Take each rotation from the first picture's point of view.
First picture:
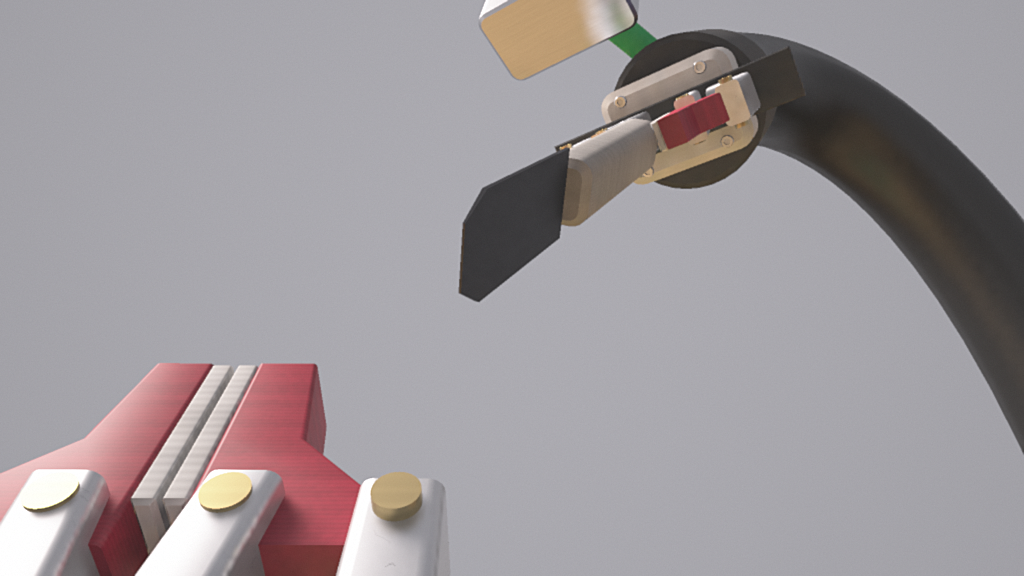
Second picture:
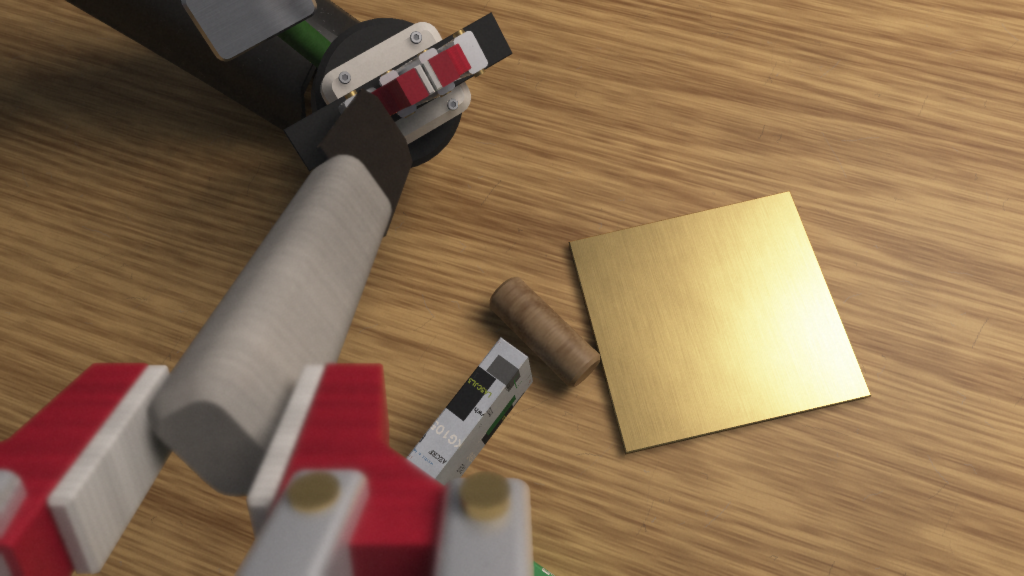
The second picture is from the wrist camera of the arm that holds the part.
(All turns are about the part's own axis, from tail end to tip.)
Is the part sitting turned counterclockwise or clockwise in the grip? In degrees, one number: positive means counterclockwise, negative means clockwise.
-30
